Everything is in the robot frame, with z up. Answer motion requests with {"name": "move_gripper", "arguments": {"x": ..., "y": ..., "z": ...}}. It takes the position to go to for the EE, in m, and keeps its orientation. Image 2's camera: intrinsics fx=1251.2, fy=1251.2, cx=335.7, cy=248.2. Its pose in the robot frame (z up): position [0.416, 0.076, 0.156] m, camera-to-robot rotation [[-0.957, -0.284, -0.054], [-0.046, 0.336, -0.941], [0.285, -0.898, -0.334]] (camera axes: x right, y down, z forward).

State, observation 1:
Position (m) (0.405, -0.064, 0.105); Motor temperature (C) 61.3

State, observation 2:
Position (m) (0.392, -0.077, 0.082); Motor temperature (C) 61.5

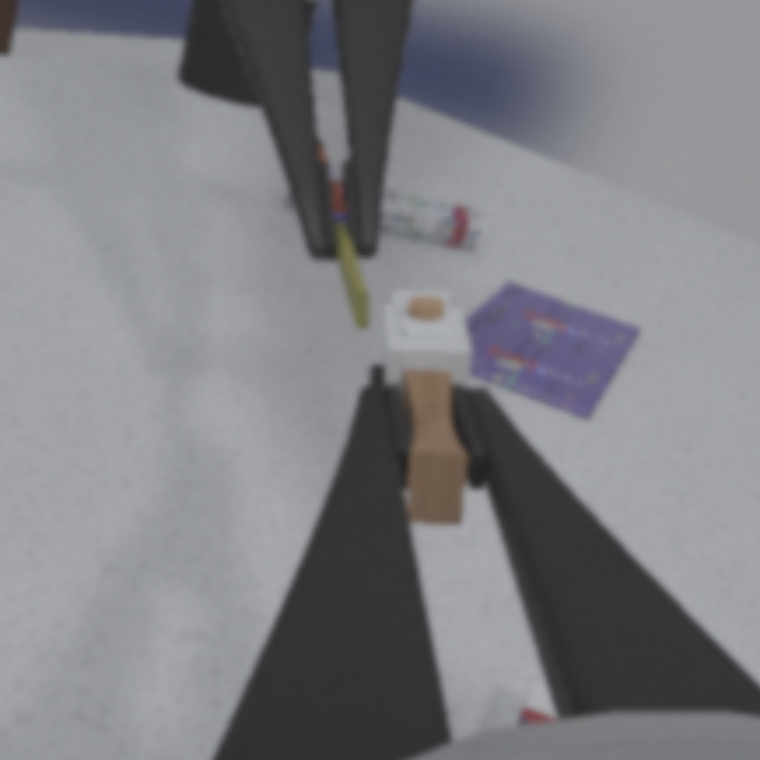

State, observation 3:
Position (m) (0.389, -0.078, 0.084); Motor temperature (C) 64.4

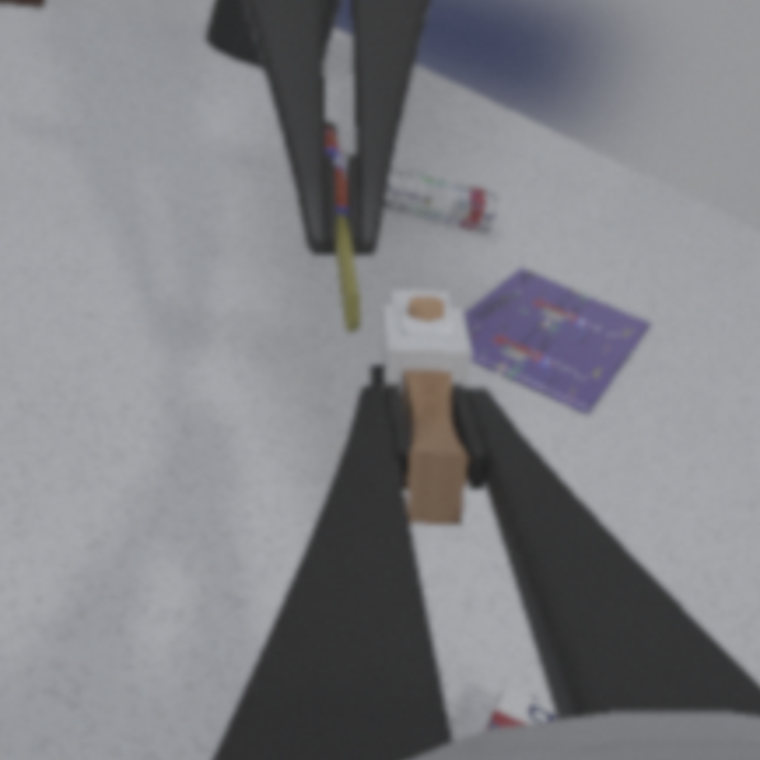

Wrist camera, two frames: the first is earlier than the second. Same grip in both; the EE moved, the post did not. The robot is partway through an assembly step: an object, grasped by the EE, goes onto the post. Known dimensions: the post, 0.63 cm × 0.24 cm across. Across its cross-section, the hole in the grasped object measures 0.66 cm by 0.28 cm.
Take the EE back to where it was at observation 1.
{"name": "move_gripper", "arguments": {"x": 0.405, "y": -0.064, "z": 0.105}}
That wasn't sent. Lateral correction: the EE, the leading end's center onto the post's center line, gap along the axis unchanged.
{"name": "move_gripper", "arguments": {"x": 0.399, "y": -0.077, "z": 0.084}}
